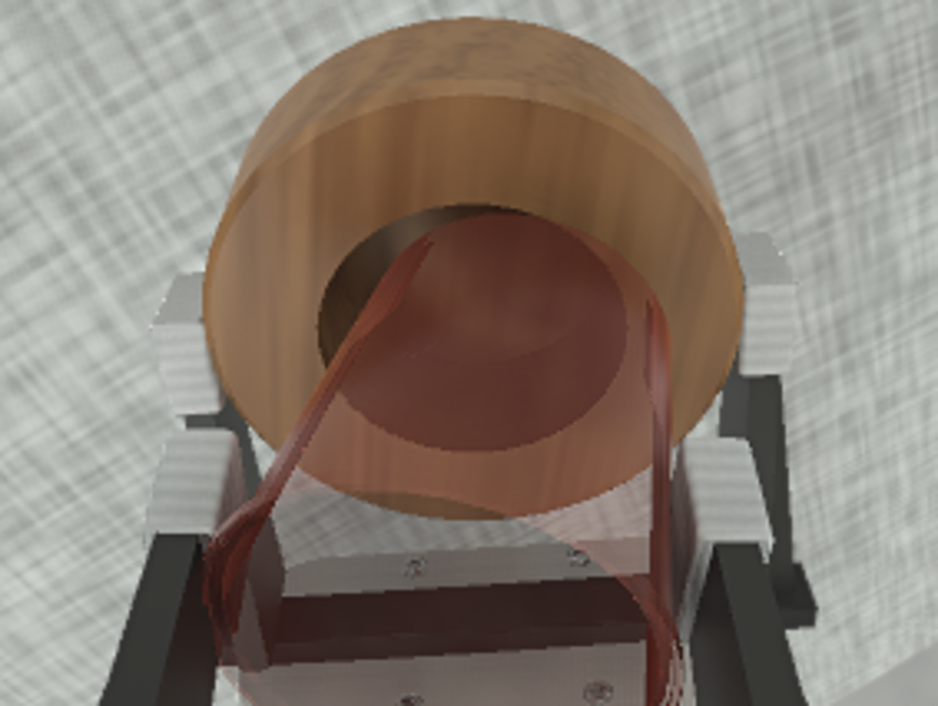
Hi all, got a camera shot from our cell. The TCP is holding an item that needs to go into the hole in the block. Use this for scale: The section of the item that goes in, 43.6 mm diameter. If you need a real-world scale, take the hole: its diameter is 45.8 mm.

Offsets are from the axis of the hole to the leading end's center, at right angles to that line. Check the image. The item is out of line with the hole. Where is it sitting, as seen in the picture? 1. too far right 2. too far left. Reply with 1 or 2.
1
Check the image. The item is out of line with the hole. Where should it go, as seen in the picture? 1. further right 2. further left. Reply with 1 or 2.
2
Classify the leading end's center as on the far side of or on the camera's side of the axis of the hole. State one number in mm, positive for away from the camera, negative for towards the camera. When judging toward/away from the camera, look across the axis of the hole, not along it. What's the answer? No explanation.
-1.8
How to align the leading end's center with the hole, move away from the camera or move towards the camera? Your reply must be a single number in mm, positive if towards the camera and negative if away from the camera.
-1.8
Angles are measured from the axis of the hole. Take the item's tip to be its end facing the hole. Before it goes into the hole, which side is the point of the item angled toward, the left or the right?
It's angled toward the right.
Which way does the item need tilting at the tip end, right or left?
Left
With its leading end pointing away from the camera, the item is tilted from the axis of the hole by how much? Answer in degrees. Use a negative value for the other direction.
+0.4
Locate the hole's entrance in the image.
(472, 338)
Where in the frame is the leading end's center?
(519, 345)
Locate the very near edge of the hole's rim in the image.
(467, 204)
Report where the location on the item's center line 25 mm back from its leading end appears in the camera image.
(487, 462)
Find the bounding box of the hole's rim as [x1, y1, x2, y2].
[318, 204, 626, 452]
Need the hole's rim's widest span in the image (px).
309
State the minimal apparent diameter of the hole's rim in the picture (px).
247
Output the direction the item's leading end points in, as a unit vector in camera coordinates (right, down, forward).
[0.18, -0.69, 0.70]
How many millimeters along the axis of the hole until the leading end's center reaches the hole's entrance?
4.3 mm
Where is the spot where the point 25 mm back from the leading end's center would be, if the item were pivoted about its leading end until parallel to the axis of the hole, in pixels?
(525, 464)
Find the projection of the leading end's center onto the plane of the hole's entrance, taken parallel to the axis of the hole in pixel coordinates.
(518, 327)
